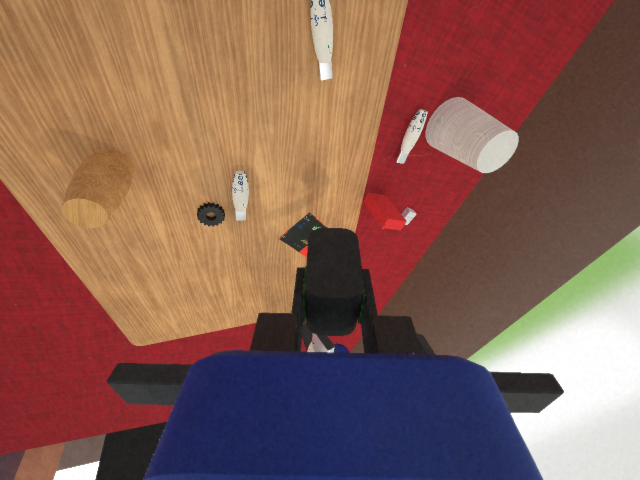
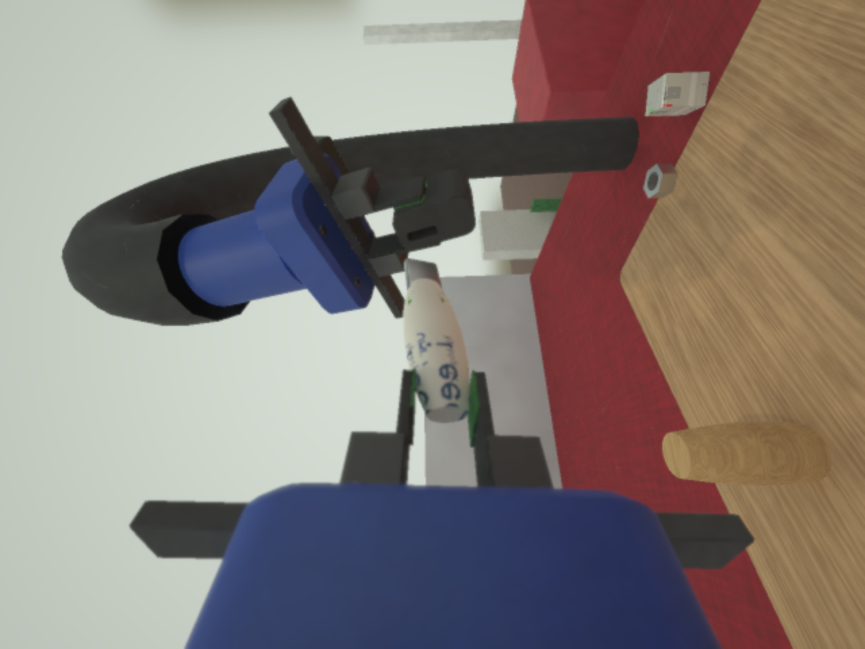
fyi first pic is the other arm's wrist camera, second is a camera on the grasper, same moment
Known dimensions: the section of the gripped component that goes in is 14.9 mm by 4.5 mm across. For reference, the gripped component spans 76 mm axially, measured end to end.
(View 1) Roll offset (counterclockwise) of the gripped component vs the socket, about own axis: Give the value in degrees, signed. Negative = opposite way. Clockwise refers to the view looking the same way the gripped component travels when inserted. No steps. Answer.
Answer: -37

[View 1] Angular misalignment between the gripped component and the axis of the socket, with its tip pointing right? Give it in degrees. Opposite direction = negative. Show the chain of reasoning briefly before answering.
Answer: Tip at [323, 337]
20 mm back along its center line: [322, 350]
If it were straight, that would be at [322, 355]
The difference has a component of 0.6 px left
At about 1.77 px/mm, that's 0.6 / 1.77 = 0.3 mm
Its tail end leans asin(0.3 / 20) = 1° that way, so its tip points right
So: 1

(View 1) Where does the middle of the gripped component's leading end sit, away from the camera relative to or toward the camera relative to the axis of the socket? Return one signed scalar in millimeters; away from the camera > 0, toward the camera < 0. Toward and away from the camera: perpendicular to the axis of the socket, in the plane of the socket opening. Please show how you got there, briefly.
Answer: View 1: tip at [323, 337], socket at [324, 310]
View 2: tip at [420, 264], socket at [422, 233]
Let g be the gap along the axis, d the offset away from view 1's camera, and s the offset to the right in view 1
s ≈ 0.0 mm
In view 1 it looks 13.3 mm out along the axis: 0.56 g - 0.83 d = 13.3
In view 2 it looks -0.1 mm across the axis (right is positive): 0.91 d - 0.42 s = -0.1
Solving: g = 23.6 mm, d = -0.1 mm
So: -0.1

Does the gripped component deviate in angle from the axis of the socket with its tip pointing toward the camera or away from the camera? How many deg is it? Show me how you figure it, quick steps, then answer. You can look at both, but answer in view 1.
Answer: Tip at [323, 337]
20 mm back along its center line: [322, 350]
If it were straight, that would be at [322, 355]
The difference has a component of 5.1 px away from the camera
At about 1.73 px/mm, that's 5.1 / 1.73 = 2.9 mm
Its tail end leans asin(2.9 / 20) = 8° that way, so its tip points toward the camera
So: Toward, 8 degrees

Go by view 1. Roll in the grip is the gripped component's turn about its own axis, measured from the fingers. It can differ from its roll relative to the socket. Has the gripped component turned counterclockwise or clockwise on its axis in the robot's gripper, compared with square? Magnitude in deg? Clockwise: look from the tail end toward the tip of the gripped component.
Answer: Clockwise, 16 degrees

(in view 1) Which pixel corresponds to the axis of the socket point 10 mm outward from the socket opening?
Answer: [324, 322]

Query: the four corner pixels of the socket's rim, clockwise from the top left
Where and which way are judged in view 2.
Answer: [405, 233], [435, 225], [438, 233], [409, 242]

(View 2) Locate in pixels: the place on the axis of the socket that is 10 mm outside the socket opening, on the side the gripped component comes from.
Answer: [421, 245]

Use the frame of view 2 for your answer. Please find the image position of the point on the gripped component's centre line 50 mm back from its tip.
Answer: [435, 349]

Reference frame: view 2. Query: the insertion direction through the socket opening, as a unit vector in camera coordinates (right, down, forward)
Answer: [0.01, -0.75, 0.66]

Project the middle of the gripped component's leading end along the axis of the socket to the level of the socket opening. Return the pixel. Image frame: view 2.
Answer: [421, 233]

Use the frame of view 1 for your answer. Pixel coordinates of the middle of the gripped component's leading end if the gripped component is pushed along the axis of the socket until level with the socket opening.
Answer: [324, 310]

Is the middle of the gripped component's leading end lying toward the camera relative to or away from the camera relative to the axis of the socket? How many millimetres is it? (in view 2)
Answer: 0.0 mm
